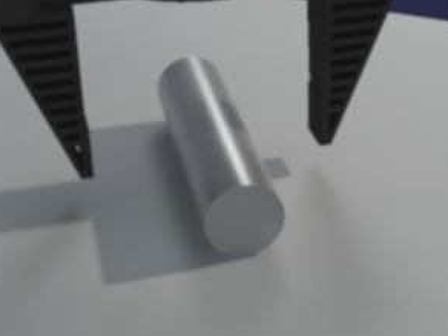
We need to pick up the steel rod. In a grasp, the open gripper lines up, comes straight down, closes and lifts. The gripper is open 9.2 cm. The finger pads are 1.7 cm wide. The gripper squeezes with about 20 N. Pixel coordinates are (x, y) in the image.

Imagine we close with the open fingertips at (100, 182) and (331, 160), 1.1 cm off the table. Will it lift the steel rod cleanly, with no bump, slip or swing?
Yes
